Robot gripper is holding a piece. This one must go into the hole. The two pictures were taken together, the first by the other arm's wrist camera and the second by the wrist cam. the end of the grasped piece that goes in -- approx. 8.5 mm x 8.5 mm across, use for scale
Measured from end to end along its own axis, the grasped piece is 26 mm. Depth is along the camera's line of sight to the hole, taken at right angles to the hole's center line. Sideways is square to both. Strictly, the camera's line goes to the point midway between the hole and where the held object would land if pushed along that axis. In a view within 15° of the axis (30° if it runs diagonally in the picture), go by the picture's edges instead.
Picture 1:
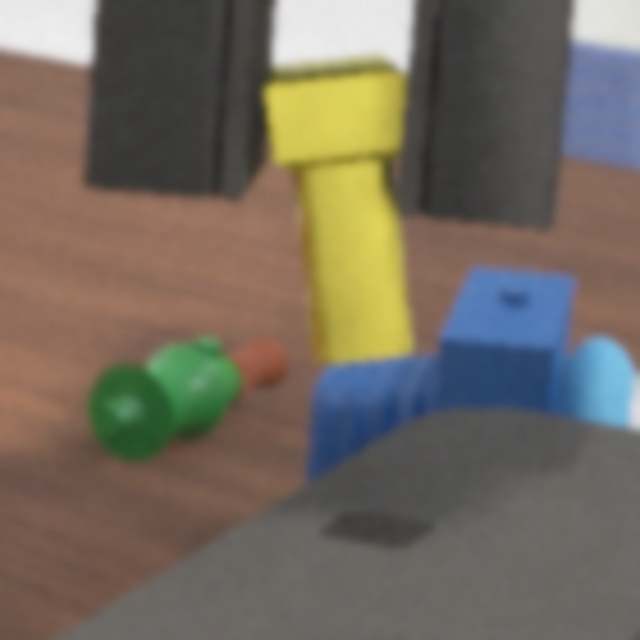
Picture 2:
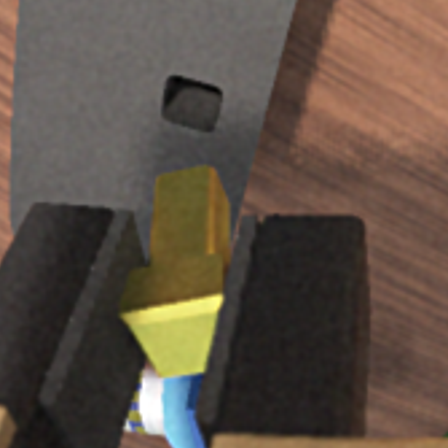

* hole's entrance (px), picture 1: (377, 529)
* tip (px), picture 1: (362, 352)
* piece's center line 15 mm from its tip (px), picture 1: (344, 187)
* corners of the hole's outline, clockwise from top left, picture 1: (312, 534), (351, 508), (440, 524), (404, 551)
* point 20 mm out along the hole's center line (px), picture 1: (393, 310)
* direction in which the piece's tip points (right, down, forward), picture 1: [0.09, 0.99, 0.15]
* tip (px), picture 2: (192, 192)
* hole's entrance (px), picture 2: (191, 104)
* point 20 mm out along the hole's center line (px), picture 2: (158, 192)
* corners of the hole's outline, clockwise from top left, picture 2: (167, 72), (225, 88), (214, 135), (158, 119)
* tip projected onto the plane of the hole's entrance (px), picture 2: (213, 127)
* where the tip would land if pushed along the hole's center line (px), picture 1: (350, 513)

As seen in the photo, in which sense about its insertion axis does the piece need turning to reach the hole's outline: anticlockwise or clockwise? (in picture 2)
clockwise

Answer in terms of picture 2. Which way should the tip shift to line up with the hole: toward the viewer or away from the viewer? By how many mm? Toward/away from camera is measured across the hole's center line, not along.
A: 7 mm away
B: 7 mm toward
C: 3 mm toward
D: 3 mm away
C

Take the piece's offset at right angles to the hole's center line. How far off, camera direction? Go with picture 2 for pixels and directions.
3 mm too far from the camera.

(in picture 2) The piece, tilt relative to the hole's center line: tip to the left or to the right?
left

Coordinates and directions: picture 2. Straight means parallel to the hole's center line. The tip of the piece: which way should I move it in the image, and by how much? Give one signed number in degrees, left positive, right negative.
-10°

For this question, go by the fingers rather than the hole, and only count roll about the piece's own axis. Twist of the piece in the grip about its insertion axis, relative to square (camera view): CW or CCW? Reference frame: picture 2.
CCW

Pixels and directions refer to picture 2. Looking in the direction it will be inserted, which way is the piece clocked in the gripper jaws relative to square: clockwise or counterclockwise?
Counterclockwise
